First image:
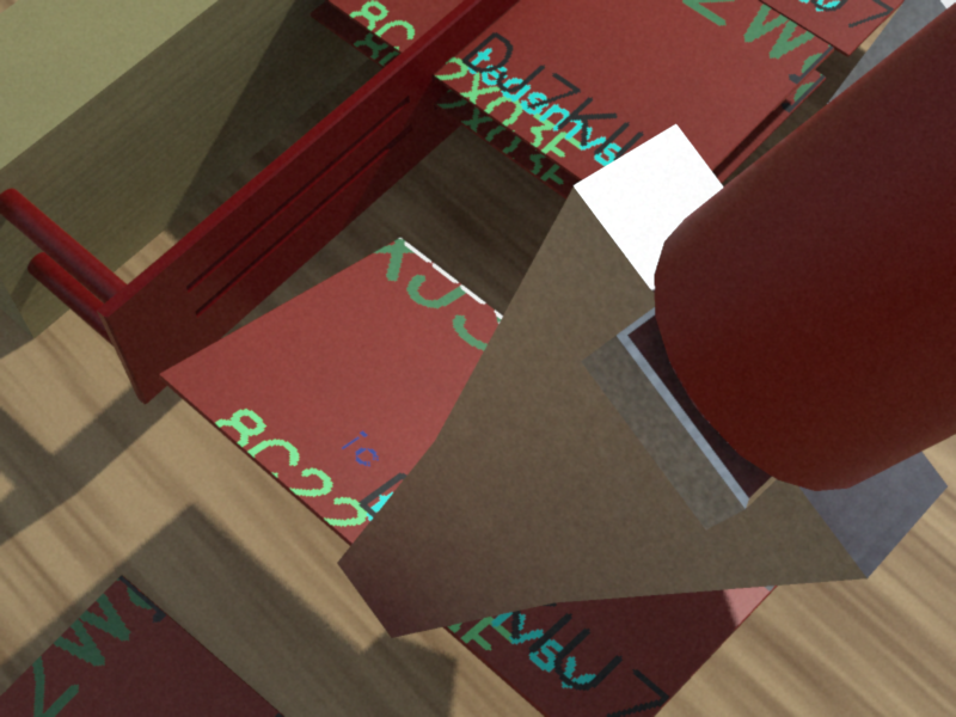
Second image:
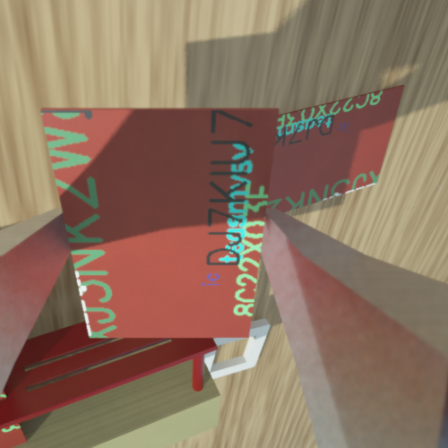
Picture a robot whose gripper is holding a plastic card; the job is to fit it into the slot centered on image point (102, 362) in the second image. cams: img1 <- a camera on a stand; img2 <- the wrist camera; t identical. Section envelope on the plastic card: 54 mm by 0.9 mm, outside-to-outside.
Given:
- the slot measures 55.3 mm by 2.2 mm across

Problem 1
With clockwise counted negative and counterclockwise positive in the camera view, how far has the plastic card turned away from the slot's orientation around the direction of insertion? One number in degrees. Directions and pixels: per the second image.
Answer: -22°
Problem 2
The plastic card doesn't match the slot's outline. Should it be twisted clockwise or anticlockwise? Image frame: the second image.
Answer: anticlockwise
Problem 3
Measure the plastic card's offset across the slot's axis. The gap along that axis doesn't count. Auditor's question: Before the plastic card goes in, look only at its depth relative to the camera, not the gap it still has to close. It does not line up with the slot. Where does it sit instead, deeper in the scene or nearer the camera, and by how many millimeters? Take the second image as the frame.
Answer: Nearer the camera, 8.8 mm
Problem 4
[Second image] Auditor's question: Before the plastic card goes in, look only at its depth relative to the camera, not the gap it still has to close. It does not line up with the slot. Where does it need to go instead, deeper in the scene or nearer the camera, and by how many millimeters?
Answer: Deeper in the scene, 8.8 mm
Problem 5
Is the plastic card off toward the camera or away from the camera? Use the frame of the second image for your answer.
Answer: toward the camera
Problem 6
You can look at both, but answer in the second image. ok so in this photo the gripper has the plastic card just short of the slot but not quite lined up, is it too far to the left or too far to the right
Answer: too far to the right
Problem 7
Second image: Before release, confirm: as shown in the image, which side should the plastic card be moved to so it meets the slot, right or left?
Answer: Left
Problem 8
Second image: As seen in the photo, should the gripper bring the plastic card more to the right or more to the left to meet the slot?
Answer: It should bring it more to the left.
